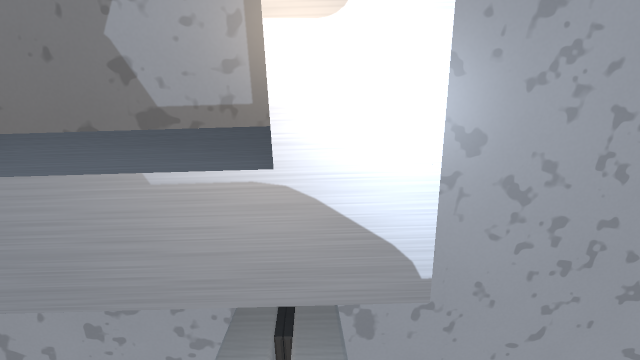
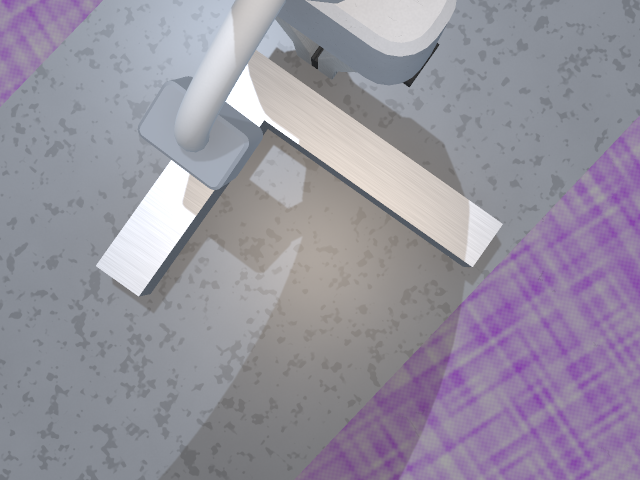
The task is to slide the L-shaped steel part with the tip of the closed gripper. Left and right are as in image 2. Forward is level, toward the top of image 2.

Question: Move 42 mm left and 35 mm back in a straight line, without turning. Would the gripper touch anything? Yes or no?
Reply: Yes
